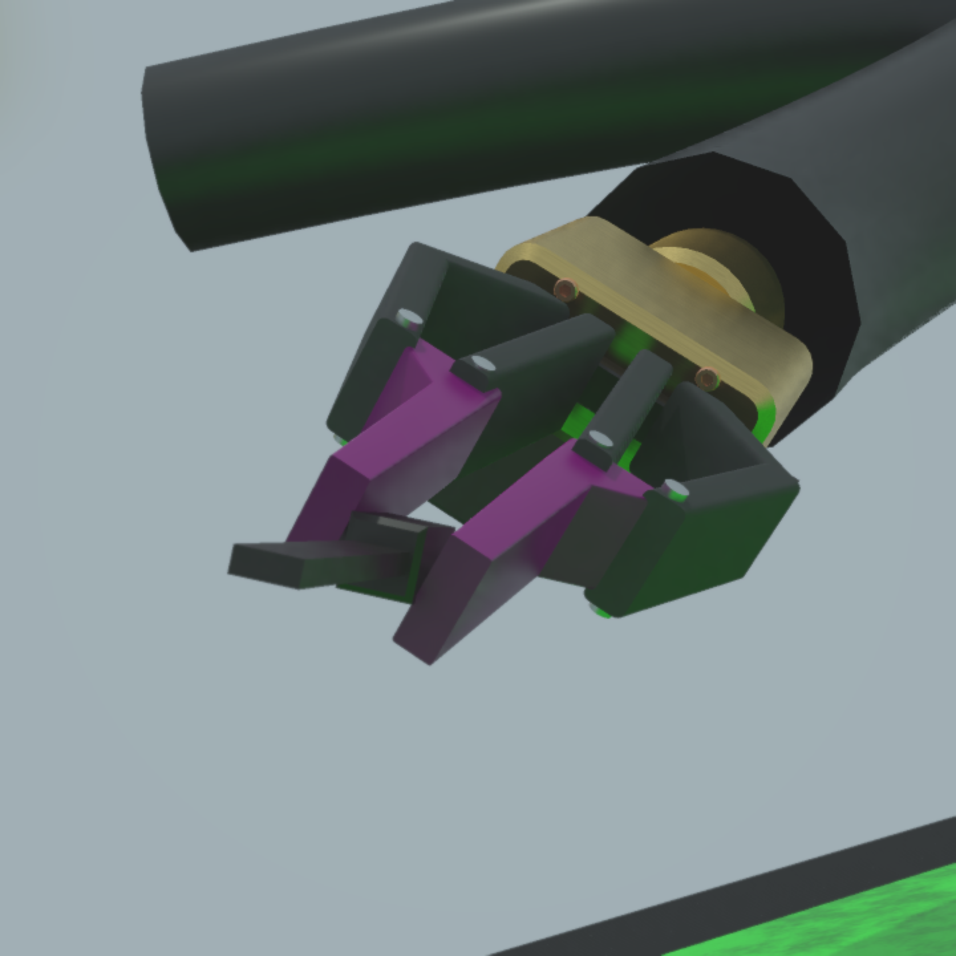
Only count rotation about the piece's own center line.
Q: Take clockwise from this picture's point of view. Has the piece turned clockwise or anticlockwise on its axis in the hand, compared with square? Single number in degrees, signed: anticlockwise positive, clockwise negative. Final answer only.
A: +21

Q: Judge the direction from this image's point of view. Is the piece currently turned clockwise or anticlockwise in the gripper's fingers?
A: Anticlockwise
